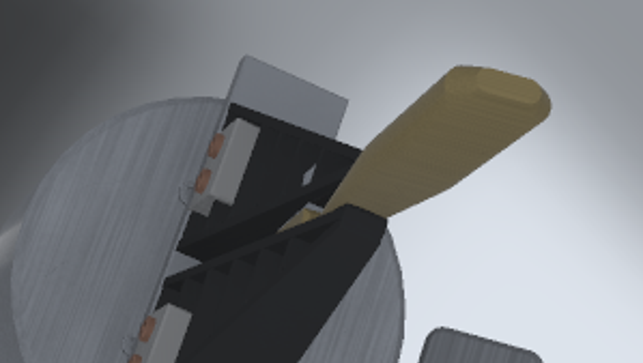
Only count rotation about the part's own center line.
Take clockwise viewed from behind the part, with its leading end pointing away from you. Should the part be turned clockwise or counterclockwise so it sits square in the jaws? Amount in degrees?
8° counterclockwise

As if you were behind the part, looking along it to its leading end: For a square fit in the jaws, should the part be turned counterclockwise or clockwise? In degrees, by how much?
8° counterclockwise

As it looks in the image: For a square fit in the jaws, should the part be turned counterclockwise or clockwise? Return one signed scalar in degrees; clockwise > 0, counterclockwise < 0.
8
